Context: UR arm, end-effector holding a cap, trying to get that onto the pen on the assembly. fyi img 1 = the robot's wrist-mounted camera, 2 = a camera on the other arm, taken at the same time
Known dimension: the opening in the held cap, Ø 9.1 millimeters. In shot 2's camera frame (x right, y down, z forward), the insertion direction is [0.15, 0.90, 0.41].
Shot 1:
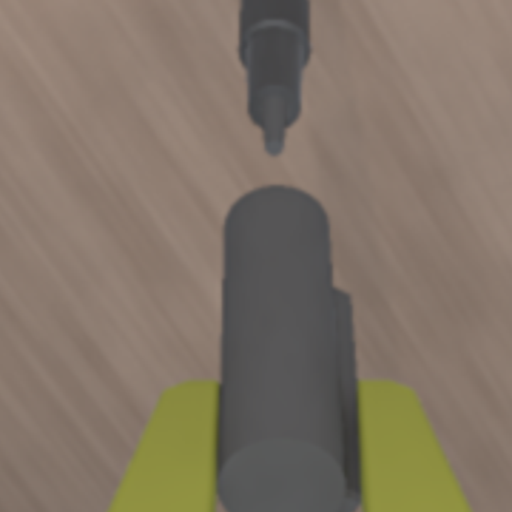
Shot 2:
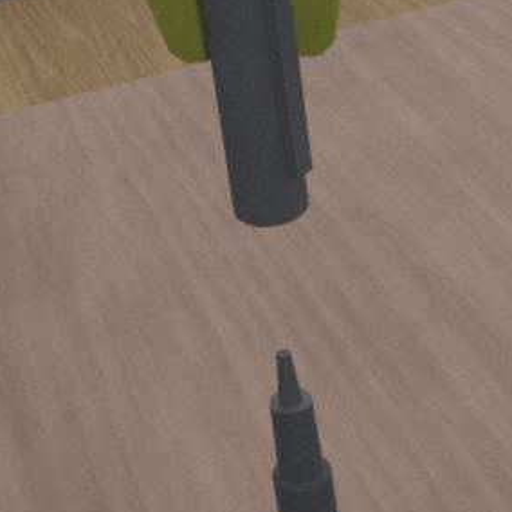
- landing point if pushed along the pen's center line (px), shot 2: (290, 334)
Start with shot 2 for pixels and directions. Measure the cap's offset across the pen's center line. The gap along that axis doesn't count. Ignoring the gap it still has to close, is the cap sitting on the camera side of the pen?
No
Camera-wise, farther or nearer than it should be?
Farther
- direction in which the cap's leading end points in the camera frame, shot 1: [0.00, -0.45, 0.89]
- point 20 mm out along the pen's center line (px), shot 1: (273, 250)
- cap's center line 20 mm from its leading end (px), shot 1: (279, 351)
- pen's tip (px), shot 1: (274, 148)
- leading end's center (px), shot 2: (271, 208)
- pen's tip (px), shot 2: (283, 352)
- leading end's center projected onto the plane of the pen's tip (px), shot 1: (276, 113)
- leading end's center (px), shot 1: (276, 227)
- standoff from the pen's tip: 22.5 mm
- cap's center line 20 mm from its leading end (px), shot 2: (254, 88)
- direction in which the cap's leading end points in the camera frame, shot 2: [0.13, 0.90, 0.42]
